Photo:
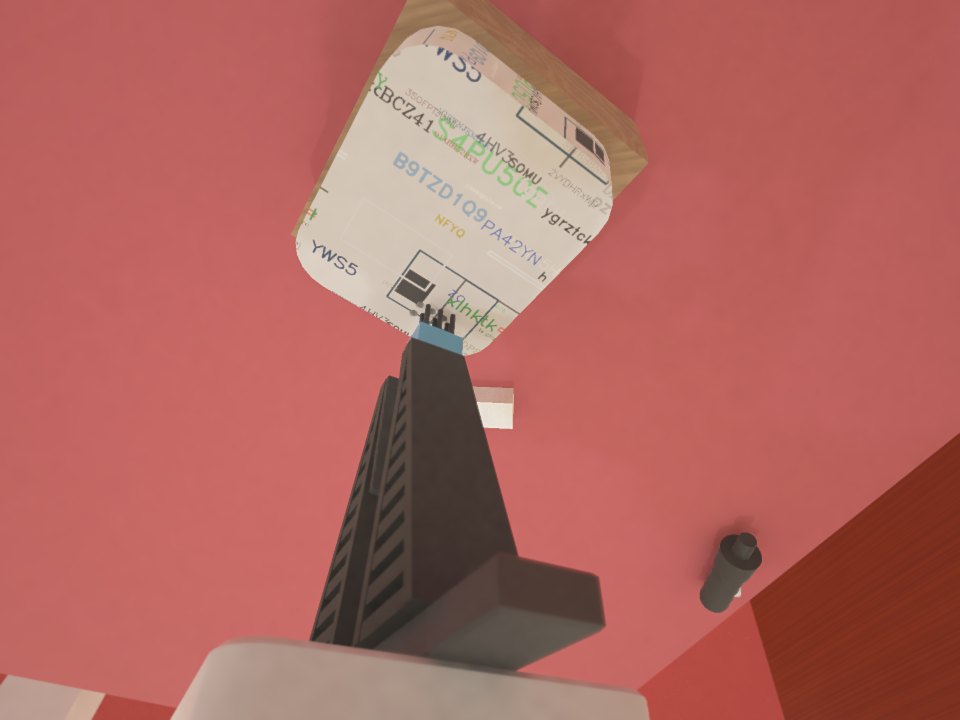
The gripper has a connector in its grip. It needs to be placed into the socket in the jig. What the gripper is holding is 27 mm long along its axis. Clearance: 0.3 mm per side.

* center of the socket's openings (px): (428, 316)
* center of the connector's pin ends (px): (437, 315)
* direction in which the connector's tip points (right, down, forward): [0.02, -0.72, 0.70]
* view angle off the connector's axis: 42 deg
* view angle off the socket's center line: 40 deg
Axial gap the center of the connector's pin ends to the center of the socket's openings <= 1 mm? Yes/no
yes
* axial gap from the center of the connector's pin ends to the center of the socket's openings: 1 mm
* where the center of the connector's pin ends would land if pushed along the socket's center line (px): (438, 313)
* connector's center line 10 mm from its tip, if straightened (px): (430, 340)
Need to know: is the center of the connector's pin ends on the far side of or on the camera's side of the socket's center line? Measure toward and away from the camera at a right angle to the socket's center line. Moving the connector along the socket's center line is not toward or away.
camera's side
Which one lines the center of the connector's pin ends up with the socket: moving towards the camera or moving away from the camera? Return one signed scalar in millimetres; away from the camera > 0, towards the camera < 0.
2
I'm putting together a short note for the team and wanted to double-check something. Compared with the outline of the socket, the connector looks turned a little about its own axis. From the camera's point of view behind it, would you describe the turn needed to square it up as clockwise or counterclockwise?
Clockwise
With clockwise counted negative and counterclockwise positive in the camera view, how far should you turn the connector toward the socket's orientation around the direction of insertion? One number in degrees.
-6°
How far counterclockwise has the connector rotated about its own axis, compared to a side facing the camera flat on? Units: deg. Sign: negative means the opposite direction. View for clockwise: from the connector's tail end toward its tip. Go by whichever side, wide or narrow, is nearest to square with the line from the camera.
-20
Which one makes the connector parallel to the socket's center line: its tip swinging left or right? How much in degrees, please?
right, 7 deg
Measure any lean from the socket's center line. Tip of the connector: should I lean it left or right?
Right.
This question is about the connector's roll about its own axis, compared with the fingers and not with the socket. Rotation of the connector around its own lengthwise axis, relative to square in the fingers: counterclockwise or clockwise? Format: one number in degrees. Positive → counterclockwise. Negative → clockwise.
0
